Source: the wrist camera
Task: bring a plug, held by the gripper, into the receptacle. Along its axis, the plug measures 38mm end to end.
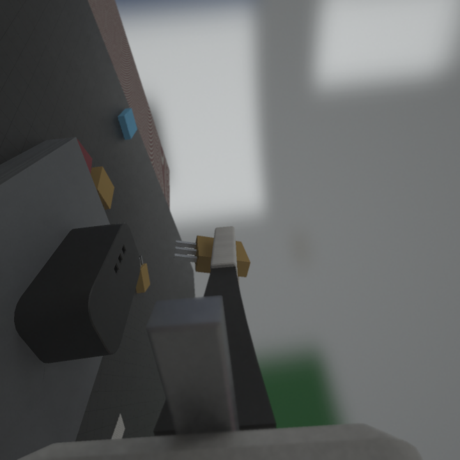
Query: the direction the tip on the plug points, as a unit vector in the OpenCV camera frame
[-0.97, -0.14, -0.21]
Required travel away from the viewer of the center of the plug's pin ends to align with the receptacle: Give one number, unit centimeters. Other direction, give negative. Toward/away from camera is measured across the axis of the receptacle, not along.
0.2
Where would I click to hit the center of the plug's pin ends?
[175, 249]
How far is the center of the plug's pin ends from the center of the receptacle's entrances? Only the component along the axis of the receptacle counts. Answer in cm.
2.9 cm
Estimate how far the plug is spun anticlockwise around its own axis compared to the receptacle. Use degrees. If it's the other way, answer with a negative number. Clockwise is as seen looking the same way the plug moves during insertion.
-10
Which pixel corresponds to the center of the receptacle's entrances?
[120, 259]
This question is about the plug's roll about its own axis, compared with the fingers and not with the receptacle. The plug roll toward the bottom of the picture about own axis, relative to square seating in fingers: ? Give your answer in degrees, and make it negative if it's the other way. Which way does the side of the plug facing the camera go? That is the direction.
1
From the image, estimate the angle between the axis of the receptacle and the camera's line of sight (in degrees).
69°
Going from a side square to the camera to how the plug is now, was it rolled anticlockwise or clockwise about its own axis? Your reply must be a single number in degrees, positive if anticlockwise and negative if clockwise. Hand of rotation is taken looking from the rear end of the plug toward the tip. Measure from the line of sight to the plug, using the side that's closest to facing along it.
27
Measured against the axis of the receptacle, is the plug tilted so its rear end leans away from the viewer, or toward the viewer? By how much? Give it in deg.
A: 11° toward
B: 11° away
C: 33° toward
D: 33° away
B
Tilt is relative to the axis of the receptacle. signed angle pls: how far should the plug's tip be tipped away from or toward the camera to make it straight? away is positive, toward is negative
+11°
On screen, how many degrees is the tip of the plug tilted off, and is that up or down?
15°, up
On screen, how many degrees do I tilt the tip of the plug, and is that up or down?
15°, down
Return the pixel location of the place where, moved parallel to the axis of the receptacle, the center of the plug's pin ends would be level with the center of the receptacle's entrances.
[119, 256]
